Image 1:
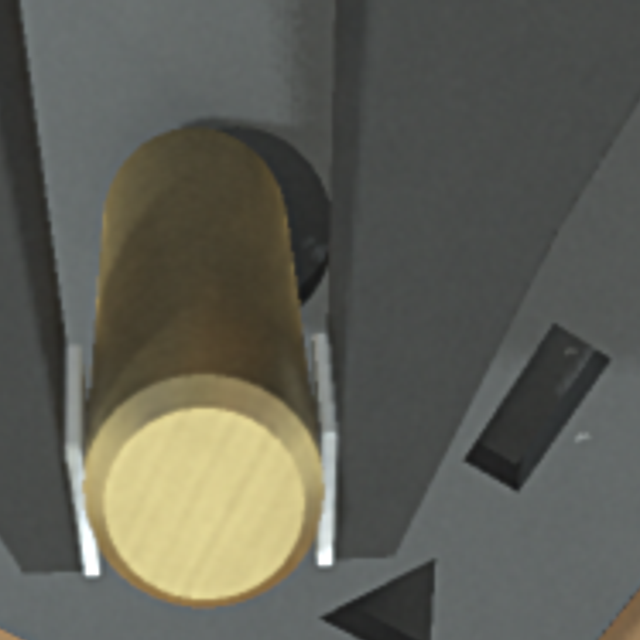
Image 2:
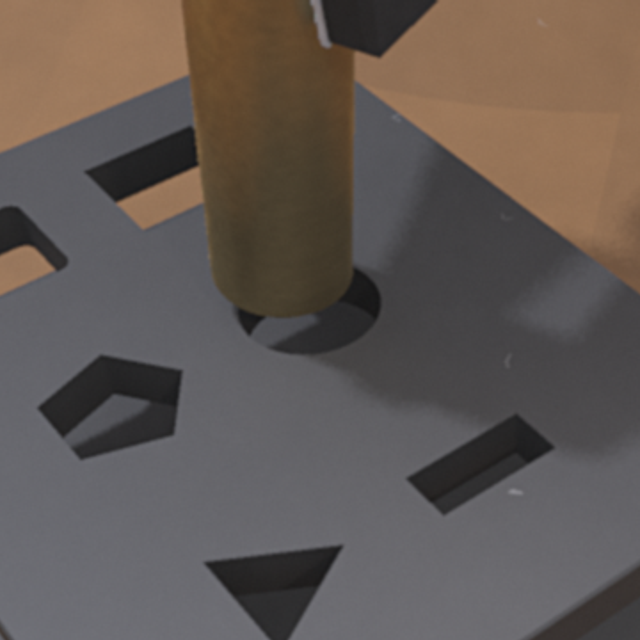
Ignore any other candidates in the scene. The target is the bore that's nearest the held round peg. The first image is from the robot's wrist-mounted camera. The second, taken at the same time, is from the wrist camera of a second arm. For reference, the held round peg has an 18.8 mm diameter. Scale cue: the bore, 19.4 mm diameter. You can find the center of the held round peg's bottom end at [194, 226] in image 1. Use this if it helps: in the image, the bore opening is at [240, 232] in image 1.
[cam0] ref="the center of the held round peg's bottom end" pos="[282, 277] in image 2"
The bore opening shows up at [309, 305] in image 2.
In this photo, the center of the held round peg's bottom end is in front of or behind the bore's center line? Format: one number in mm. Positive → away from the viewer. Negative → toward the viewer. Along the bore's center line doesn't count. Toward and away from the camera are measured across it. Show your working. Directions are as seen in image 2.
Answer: Image 2: tip at [282, 277], bore at [309, 305]
Image 1: tip at [194, 226], bore at [240, 232]
Let g be the gap along the axis, d the offset away from image 2's camera, and s the offset to the right in image 2
s ≈ -3.0 mm
In image 2 it looks 4.0 mm out along the axis: 0.77 g + 0.64 d + 0.01 s = 4.0
In image 1 it looks 0.6 mm out along the axis: 0.33 g - 0.63 d - 0.71 s = 0.6
Solving: g = 2.2 mm, d = 3.6 mm
So: 3.6
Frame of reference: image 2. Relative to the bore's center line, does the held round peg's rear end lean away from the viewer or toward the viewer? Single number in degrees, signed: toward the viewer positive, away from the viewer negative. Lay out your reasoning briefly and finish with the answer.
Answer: Tip at [282, 277]
30 mm back along its center line: [272, 75]
If it were straight, that would be at [246, 67]
The difference has a component of 9.2 px toward the viewer
At about 4.82 px/mm, that's 9.2 / 4.82 = 1.9 mm
Its rear end leans asin(1.9 / 30) = 4° that way, so its tip points away from the viewer
So: 4
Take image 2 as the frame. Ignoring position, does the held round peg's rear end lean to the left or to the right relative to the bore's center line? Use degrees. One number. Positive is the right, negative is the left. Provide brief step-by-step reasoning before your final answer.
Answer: Tip at [282, 277]
30 mm back along its center line: [272, 75]
If it were straight, that would be at [246, 67]
The difference has a component of 24.9 px to the right
At about 8.74 px/mm, that's 24.9 / 8.74 = 2.8 mm
Its rear end leans asin(2.8 / 30) = 5° that way, so its tip points to the left
So: 5
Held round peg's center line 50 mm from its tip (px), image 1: [202, 449]
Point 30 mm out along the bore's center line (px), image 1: [213, 353]
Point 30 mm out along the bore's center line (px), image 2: [277, 99]
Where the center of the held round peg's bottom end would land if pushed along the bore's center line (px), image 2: [285, 291]
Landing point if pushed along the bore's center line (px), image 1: [197, 218]
